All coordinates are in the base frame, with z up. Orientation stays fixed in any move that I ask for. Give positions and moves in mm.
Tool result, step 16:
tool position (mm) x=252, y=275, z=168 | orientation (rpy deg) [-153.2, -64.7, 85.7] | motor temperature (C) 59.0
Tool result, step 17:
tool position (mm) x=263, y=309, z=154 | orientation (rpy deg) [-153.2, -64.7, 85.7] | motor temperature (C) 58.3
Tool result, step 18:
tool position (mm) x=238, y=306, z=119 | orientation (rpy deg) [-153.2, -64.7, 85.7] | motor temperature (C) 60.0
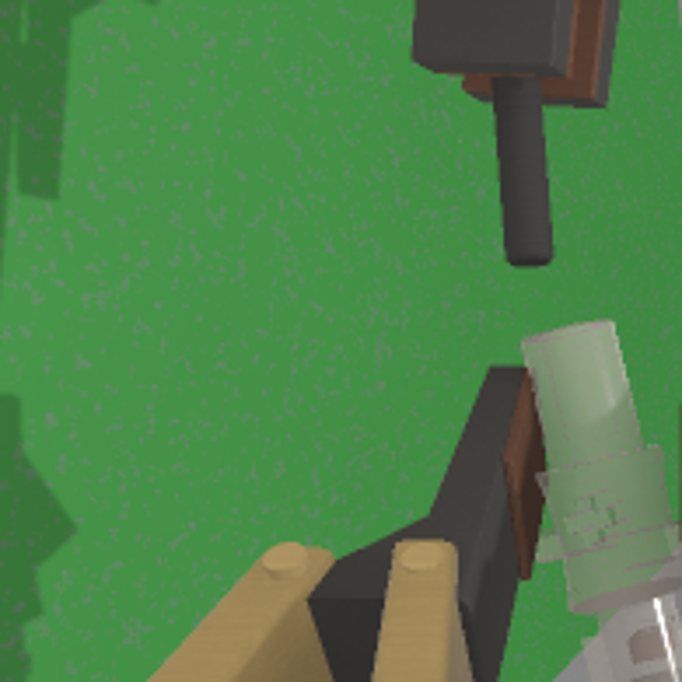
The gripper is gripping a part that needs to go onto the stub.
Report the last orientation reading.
[-153.2, -64.7, 85.7]
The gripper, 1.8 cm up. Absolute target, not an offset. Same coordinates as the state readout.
x=238, y=306, z=137
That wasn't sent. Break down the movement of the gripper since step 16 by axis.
x=-14, y=31, z=-49
